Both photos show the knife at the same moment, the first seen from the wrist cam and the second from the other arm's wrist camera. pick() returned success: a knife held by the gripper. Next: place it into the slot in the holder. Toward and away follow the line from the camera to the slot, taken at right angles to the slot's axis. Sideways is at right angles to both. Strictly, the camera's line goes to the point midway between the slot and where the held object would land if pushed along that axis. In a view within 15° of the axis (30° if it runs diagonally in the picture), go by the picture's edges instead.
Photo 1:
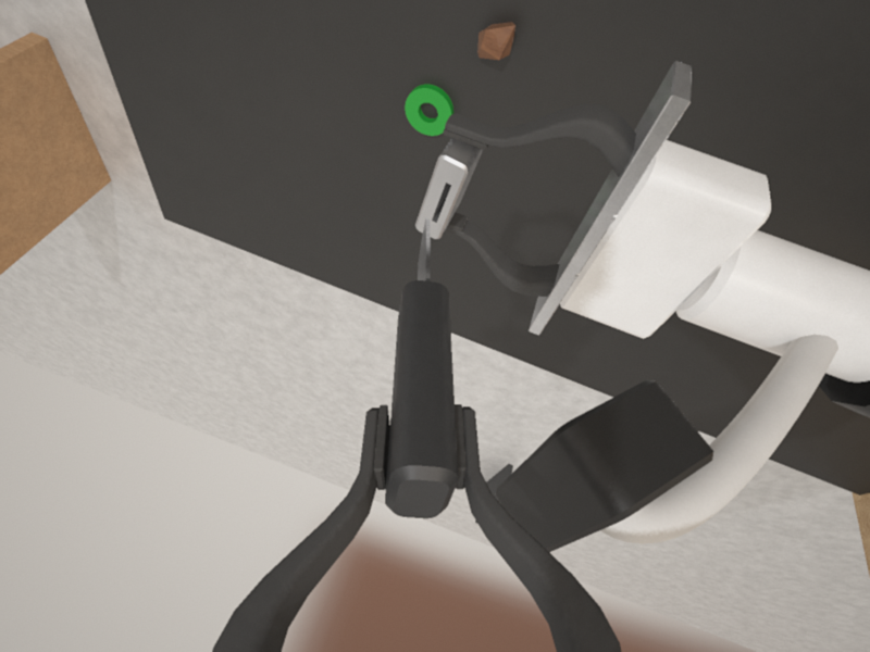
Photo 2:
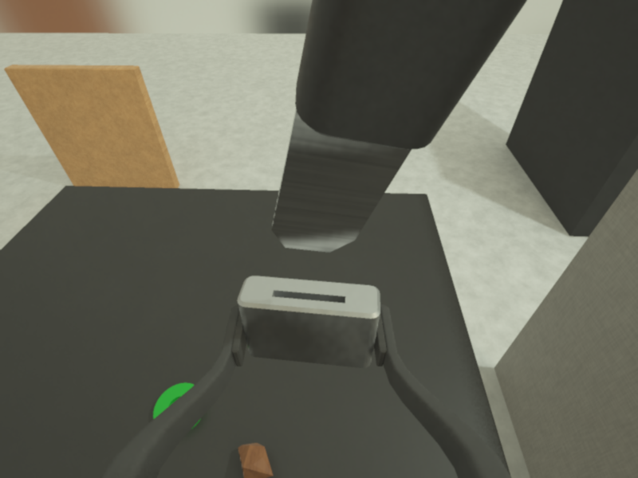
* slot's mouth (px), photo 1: (441, 203)
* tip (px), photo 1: (424, 231)
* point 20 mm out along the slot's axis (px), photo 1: (422, 234)
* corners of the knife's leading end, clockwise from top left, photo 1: (425, 218), (427, 218), (422, 244), (420, 244)
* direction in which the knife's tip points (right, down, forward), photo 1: [-0.01, -0.68, 0.73]
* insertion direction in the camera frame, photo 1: [0.36, -0.73, 0.58]
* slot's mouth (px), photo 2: (308, 296)
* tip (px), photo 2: (307, 248)
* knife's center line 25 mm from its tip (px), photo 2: (332, 188)
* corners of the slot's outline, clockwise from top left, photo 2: (273, 290), (345, 296), (345, 303), (271, 296)
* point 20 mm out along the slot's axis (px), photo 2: (307, 244)
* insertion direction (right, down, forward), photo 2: [0.00, 0.77, 0.64]
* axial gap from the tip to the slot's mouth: 18 mm
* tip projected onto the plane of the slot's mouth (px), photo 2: (308, 296)
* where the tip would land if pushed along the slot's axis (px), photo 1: (440, 203)
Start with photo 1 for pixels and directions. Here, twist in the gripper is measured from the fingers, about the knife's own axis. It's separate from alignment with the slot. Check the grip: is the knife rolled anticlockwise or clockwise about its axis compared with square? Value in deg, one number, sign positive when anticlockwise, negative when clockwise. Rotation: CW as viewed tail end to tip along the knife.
-10
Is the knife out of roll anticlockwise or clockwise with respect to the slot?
anticlockwise
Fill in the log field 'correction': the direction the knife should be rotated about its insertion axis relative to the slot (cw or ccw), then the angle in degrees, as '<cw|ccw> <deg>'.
cw 9
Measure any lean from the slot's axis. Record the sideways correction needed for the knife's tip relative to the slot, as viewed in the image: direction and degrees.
Right, 16°
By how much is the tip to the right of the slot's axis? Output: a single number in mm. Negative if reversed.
0
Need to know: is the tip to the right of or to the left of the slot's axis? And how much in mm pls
0 mm
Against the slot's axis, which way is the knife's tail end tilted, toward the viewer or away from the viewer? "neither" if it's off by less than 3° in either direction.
toward
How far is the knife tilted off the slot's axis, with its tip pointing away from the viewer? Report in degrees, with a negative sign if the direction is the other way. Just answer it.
17
